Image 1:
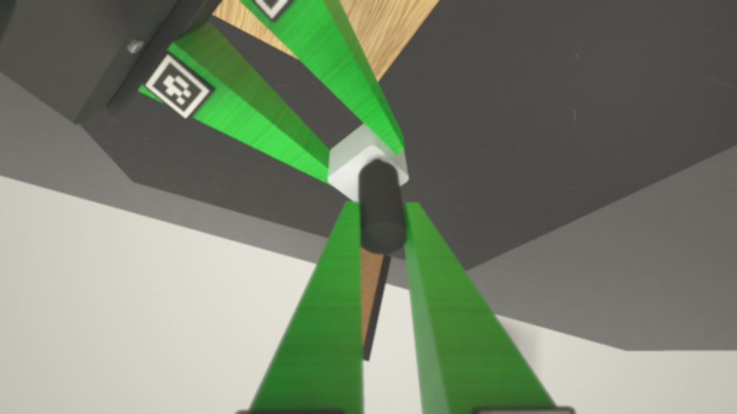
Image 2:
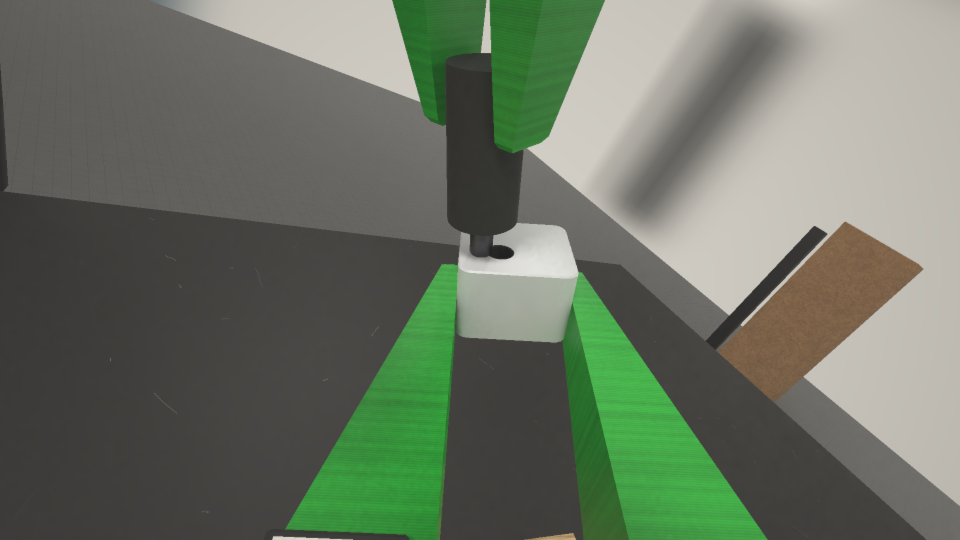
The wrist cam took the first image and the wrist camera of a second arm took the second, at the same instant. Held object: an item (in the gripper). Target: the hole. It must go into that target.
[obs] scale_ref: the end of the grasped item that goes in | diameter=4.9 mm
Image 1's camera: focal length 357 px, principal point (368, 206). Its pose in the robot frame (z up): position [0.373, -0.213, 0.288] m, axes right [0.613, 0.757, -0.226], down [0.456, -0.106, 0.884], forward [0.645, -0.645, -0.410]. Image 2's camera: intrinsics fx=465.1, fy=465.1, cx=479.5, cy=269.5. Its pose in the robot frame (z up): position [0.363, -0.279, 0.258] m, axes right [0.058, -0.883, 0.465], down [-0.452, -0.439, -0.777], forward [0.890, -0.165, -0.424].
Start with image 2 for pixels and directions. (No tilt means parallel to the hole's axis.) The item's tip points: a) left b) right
b
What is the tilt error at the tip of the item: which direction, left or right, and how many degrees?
Right, 2°
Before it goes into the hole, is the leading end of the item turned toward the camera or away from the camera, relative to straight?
away
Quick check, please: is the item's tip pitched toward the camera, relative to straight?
No
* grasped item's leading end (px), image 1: (377, 163)
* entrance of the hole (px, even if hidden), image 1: (370, 170)
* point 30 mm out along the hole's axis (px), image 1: (373, 230)
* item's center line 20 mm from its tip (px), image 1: (379, 199)
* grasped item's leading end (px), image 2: (481, 251)
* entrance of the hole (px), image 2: (500, 252)
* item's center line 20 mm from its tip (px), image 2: (484, 162)
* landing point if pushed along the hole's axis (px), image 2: (480, 252)
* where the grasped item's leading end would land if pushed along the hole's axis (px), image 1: (377, 163)
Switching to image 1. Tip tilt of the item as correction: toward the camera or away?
As correction, the tip should be tilted 3° toward the camera.
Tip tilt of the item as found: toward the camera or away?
As found, the tip is tilted 3° away from the camera.
